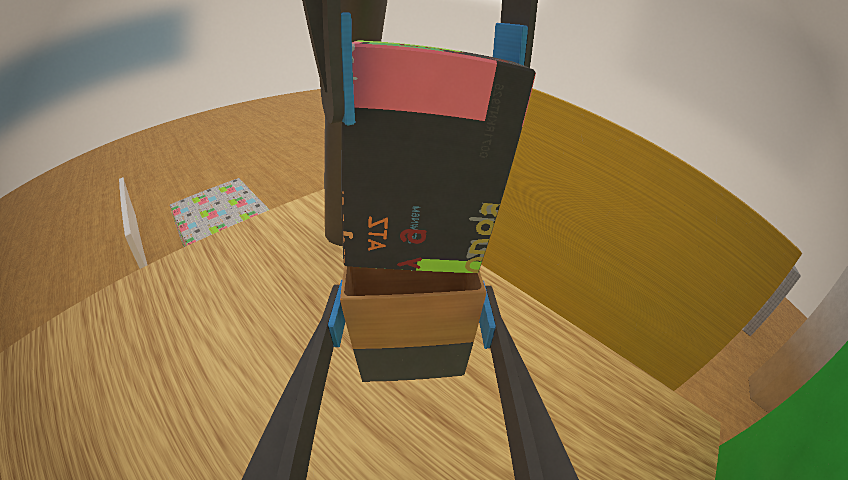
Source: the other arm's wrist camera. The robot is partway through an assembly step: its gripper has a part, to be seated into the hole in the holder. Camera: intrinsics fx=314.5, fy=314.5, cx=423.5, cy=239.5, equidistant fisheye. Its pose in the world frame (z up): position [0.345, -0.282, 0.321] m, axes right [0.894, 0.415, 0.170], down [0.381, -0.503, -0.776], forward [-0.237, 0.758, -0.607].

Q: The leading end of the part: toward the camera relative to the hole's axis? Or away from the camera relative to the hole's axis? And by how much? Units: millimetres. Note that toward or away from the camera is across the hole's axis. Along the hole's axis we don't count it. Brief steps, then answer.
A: Leading end at (411,253), hole at (412,272)
Gap along the axis ≈ 6.9 mm
Pushed straight in, it lands at (411,266)
Its miss has a component of 5.9 px away from the camera
Scale that way ≈ 1.78 px/mm
Offset = 5.9 / 1.78 = 3.3 mm
Answer: Away, 3.3 mm

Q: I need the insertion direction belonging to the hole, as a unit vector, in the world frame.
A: [0.13, 0.06, -0.99]

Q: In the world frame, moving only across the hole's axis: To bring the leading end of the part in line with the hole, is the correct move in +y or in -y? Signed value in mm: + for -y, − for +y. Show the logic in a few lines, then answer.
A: Move right ≈ 0.2 mm, along [0.89, 0.44, 0.14]
Move away from the camera ≈ -3.3 mm, along [-0.44, 0.90, 0.00]
y: 0.2 × 0.44 + -3.3 × 0.9 = -2.9 mm
Answer: 2.9

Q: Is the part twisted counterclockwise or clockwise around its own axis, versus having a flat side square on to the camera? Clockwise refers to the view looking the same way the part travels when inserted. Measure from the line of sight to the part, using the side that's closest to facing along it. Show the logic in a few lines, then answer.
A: Across its leading end, its midline runs from (348,249) to (472,256)
Square to the camera, that would run from (349,244) to (473,261)
So it's rolled about 7° counterclockwise
Answer: Counterclockwise

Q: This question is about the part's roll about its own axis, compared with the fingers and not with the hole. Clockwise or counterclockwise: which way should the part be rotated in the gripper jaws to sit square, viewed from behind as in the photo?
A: Counterclockwise

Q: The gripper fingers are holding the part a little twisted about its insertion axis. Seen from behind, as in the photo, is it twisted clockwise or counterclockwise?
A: Clockwise

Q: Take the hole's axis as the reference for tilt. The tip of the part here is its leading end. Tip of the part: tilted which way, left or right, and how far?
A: 6° to the left

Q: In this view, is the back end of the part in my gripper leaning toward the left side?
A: No

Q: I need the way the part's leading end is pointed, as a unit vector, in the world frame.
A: [0.04, 0.01, -1.00]

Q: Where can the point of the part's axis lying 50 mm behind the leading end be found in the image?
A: (430,123)

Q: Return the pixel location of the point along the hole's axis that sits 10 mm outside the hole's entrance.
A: (412,253)

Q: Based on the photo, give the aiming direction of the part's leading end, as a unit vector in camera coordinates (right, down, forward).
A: [-0.13, 0.78, 0.61]

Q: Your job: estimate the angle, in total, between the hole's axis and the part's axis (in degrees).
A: 6°
